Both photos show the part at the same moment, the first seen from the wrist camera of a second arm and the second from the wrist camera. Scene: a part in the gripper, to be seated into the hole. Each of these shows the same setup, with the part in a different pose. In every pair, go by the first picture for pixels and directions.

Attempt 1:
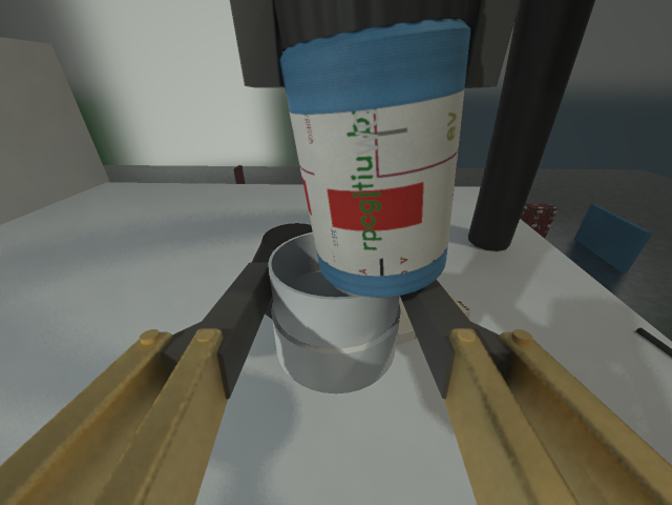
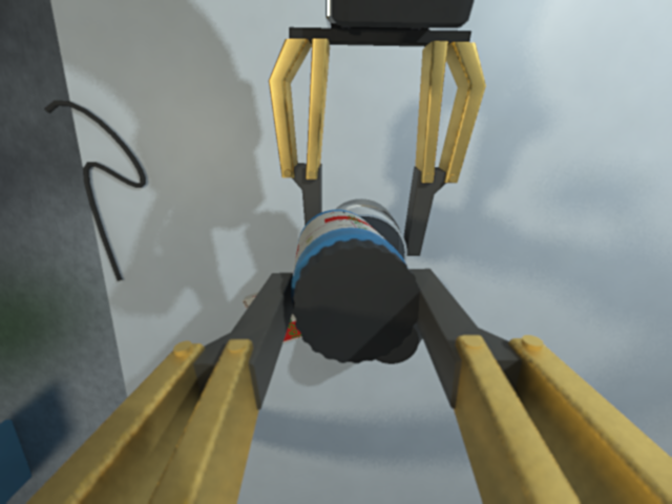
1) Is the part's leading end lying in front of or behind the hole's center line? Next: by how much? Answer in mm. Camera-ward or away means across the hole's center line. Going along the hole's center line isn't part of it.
in front, 6 mm
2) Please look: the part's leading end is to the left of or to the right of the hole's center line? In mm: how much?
right, 19 mm
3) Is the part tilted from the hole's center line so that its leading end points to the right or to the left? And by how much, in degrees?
right, 7°
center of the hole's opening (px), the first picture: [335, 257]

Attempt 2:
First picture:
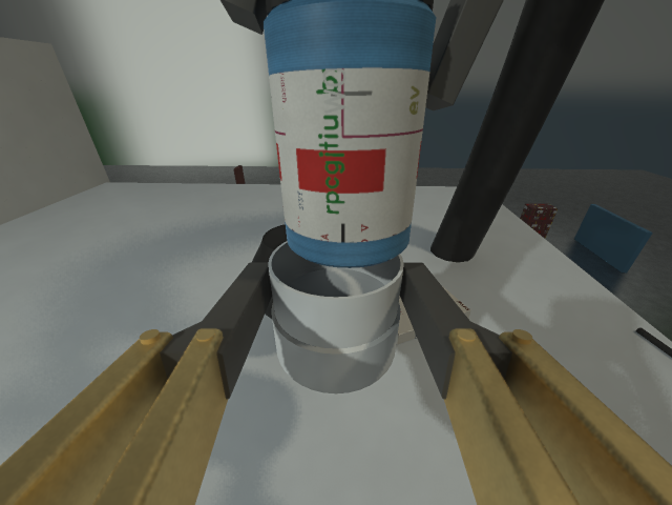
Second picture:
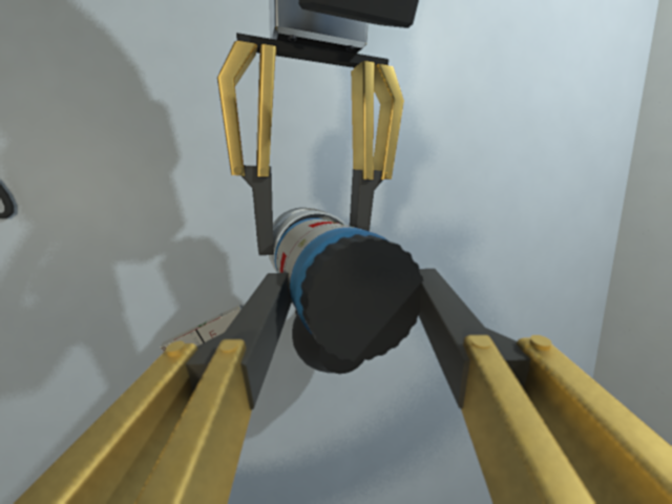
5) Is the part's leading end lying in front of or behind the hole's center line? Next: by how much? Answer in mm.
0 mm
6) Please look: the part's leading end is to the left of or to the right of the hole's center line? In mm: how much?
right, 5 mm
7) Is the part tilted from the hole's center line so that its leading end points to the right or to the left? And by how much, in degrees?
right, 1°
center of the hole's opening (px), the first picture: [335, 257]

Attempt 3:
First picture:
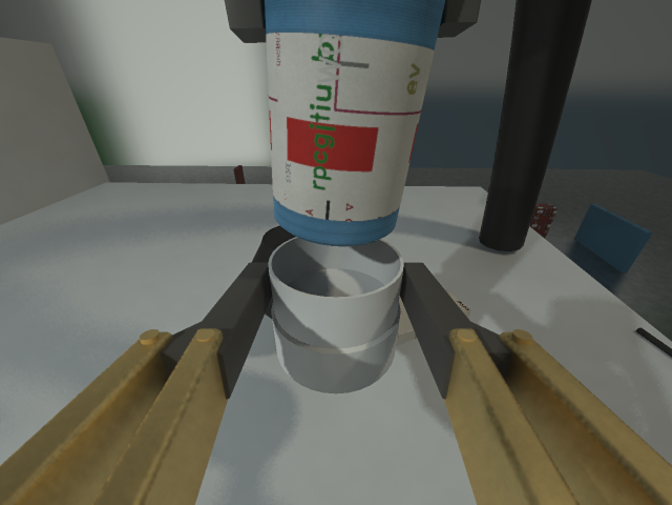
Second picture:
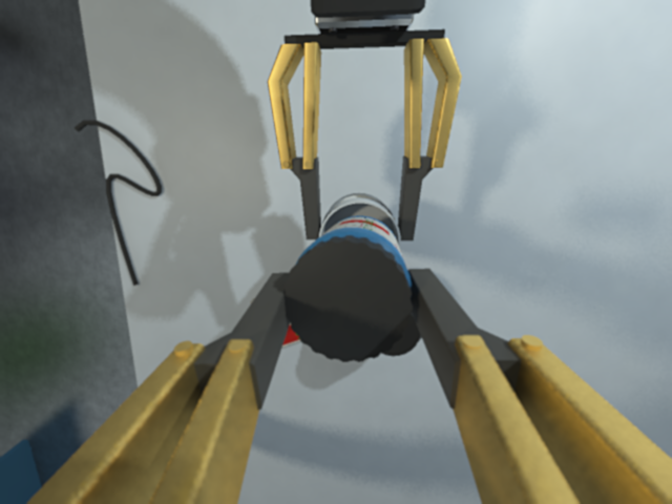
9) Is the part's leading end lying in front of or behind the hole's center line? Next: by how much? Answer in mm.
behind, 3 mm
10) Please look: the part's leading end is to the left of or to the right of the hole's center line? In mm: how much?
0 mm
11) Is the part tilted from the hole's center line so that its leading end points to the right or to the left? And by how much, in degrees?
left, 5°
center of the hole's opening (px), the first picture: [335, 257]
